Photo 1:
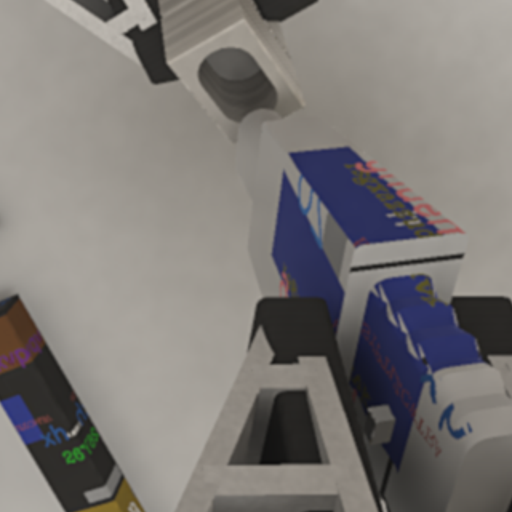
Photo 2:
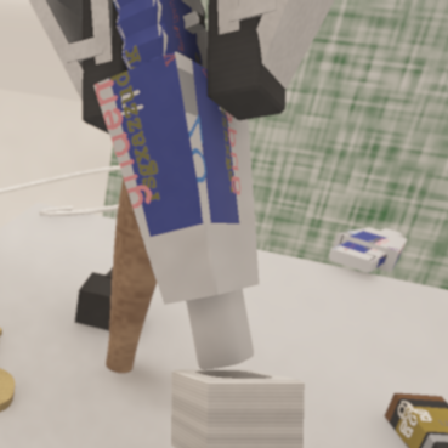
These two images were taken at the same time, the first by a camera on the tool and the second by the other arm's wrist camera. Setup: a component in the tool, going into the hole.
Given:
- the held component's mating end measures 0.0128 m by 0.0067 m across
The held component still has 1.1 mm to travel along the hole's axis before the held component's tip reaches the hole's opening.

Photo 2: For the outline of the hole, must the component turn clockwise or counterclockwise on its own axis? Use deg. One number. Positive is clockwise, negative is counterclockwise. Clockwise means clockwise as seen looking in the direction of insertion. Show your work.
Across its tip, its midline runs from (207, 364) to (247, 359)
Matched to the hole, that would run from (207, 366) to (246, 358)
So it's rolled about 36° clockwise
Answer: -36
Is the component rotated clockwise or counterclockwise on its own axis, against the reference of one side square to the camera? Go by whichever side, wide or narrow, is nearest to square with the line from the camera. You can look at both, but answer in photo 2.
clockwise
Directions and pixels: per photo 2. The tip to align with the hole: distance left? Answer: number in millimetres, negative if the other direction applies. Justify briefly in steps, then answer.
Tip at (227, 362), hole at (232, 374)
Gap along the axis ≈ 1.1 mm
Pushed straight in, it lands at (226, 369)
Its miss has a component of 5.2 px left
Scale that way ≈ 7.01 px/mm
Offset = 5.2 / 7.01 = 0.7 mm
Answer: -0.7
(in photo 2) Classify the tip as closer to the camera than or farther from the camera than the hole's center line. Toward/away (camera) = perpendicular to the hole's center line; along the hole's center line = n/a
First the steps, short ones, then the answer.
Photo 2: tip at (227, 362), hole at (232, 374)
Photo 1: tip at (257, 143), hole at (238, 86)
Let g be the gap along the axis, d the offset away from photo 2's camera, and s the offset to the right in photo 2
s ≈ -0.7 mm
In photo 2 it looks 1.9 mm out along the axis: 1.0 g + 0.08 d = 1.9
In photo 1 it looks 9.0 mm out along the axis: 0.6 g + 0.8 d + 0.01 s = 9.0
Solving: g = 1.1 mm, d = 10.5 mm
Answer: farther
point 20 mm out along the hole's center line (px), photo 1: (259, 179)
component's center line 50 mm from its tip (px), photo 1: (412, 404)
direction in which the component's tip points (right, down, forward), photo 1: [-0.18, -0.54, 0.82]
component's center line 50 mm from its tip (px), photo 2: (169, 46)
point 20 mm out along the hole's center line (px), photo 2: (234, 233)
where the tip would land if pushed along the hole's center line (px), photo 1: (256, 139)
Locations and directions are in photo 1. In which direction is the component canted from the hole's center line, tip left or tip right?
left
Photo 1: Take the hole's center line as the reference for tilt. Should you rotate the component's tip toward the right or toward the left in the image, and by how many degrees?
Toward the right, 11°
